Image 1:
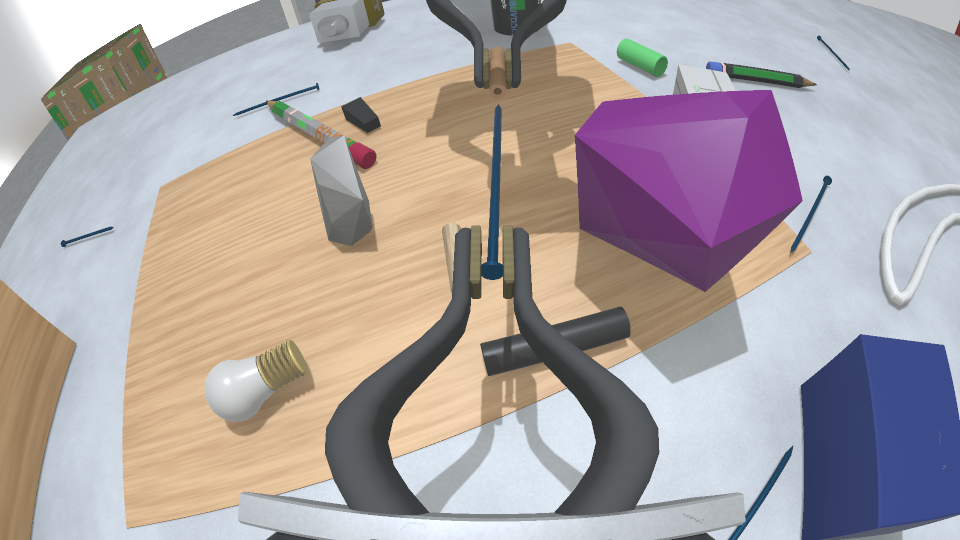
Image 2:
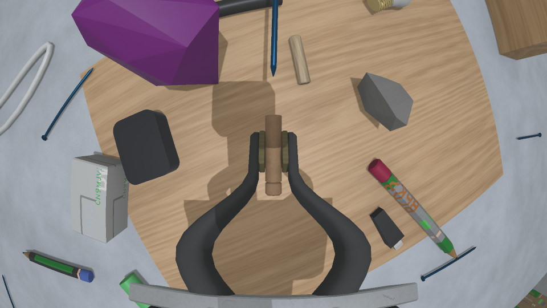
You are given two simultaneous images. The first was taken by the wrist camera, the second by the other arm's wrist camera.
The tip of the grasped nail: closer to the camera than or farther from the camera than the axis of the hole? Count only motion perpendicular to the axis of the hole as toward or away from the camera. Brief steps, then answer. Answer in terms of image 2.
Image 2: tip at (273, 76), hole at (273, 115)
Image 1: tip at (498, 104), hole at (497, 91)
Let g be the gap along the axis, d the offset away from image 2's camera, and s the offset to the right in image 2
s ≈ -0.1 mm
In image 2 it looks 15.5 mm out along the axis: 0.99 g - 0.15 d = 15.5
In image 1 it looks 4.6 mm out along the axis: 0.55 g + 0.83 d - 0.01 s = 4.6
Solving: g = 15.0 mm, d = -4.4 mm
Answer: closer

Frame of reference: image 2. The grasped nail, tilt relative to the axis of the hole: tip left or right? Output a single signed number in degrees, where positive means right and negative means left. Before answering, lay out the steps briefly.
Tip at (273, 76)
30 mm back along its center line: (275, 9)
If it were straight, that would be at (273, 12)
The difference has a component of 1.9 px right
At about 2.37 px/mm, that's 1.9 / 2.37 = 0.8 mm
Its back end leans asin(0.8 / 30) = 2° that way, so its tip points left
Answer: -2

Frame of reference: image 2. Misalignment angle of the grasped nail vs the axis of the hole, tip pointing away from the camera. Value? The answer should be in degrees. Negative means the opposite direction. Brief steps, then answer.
Tip at (273, 76)
30 mm back along its center line: (275, 9)
If it were straight, that would be at (273, 12)
The difference has a component of 3.7 px closer to the camera
At about 1.24 px/mm, that's 3.7 / 1.24 = 3.0 mm
Its back end leans asin(3.0 / 30) = 6° that way, so its tip points farther from the camera
Answer: 6
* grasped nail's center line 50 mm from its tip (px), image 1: (494, 202)
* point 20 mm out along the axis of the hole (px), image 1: (498, 123)
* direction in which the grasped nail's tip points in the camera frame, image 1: [0.05, -0.78, 0.62]
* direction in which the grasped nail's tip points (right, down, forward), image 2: [-0.03, 0.99, 0.10]
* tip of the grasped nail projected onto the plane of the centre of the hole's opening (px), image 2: (273, 114)
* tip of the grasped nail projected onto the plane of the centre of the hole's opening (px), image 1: (498, 81)

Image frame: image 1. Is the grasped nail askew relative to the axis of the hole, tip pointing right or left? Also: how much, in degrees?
right, 1°
